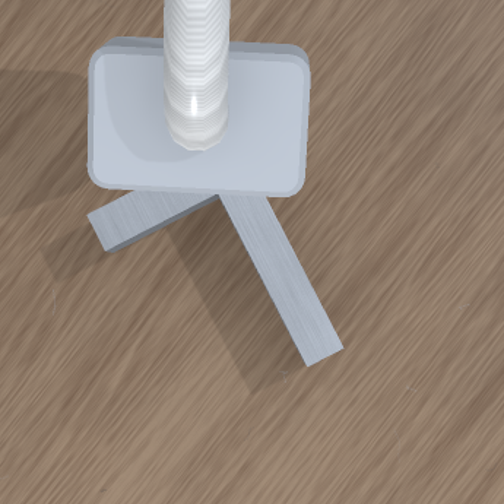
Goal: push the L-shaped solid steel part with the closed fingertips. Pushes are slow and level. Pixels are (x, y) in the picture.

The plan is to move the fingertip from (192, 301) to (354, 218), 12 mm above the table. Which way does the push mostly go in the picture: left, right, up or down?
right

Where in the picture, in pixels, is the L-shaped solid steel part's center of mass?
(230, 236)

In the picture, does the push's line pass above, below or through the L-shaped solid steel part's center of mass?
Below it

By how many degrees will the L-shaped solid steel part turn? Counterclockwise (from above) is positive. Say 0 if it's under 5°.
41
